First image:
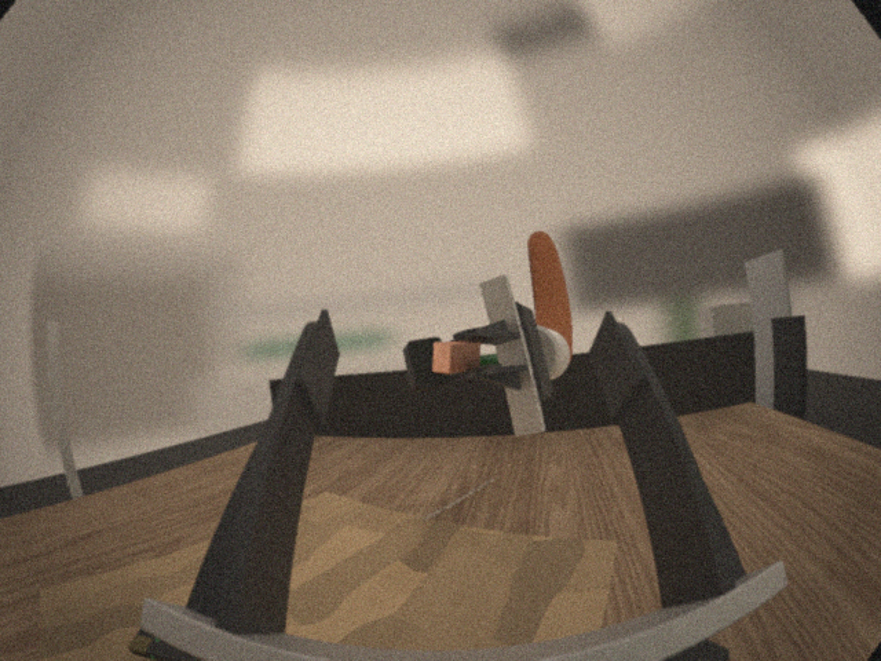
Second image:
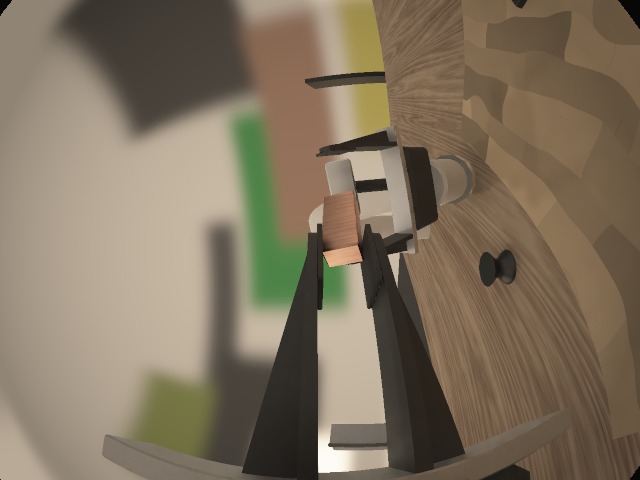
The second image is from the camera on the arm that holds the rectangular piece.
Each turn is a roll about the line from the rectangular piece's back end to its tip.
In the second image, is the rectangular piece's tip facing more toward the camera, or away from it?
Away

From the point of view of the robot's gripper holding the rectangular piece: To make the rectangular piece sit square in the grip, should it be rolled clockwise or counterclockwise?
Clockwise
